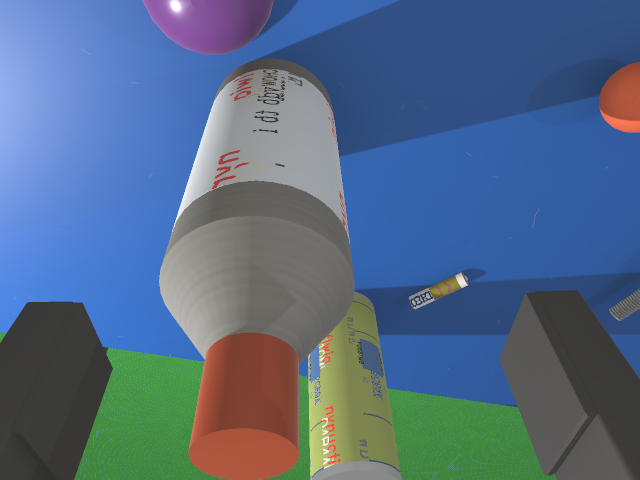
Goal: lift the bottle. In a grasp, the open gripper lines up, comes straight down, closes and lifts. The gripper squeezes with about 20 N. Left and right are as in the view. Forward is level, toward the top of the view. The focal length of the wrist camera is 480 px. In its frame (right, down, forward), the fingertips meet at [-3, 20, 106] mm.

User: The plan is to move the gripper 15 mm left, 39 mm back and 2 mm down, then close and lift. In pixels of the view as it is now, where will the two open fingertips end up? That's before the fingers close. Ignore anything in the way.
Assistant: [89, 423] and [419, 413]

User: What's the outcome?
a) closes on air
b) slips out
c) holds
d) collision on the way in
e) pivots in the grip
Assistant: c

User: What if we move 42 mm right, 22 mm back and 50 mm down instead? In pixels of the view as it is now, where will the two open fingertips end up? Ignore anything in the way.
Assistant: [295, 254] and [568, 249]

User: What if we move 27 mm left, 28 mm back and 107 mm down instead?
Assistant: [134, 177] and [348, 174]

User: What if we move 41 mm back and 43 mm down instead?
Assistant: [174, 310] and [438, 304]

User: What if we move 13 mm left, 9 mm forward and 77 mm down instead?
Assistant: [127, 133] and [402, 130]
